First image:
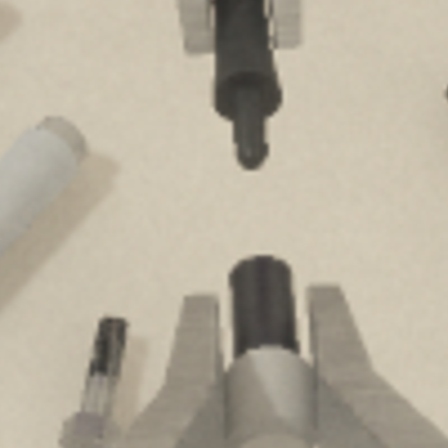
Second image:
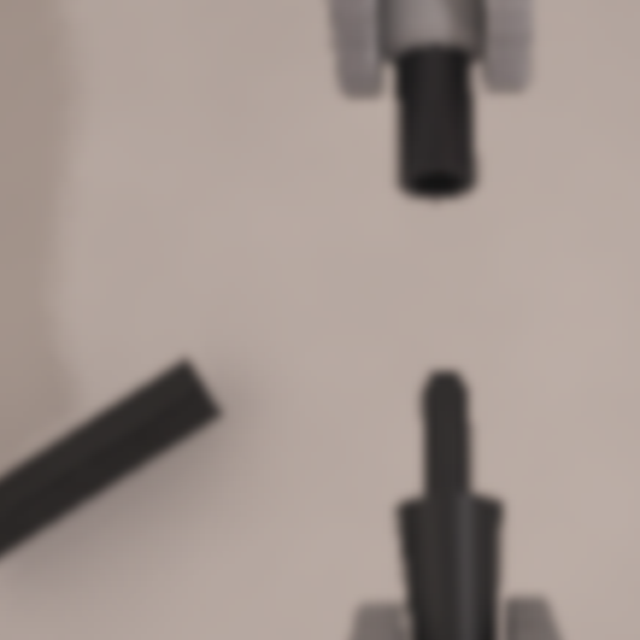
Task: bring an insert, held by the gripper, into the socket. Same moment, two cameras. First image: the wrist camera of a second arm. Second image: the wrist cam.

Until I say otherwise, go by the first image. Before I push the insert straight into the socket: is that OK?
Yes. It's lined up and straight, so slide it straight in.
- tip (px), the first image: [252, 163]
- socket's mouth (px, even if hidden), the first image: [260, 275]
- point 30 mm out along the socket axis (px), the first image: [249, 129]
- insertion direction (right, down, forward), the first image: [0.06, 0.77, -0.63]
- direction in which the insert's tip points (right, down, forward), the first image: [0.06, 0.77, -0.64]
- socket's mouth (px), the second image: [437, 183]
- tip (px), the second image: [444, 374]
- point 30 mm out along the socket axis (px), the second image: [446, 436]
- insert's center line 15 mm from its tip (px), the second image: [449, 508]
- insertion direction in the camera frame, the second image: [-0.04, -0.97, 0.25]
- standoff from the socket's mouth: 22.8 mm
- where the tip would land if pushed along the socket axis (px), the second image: [437, 184]
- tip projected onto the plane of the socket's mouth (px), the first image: [260, 277]
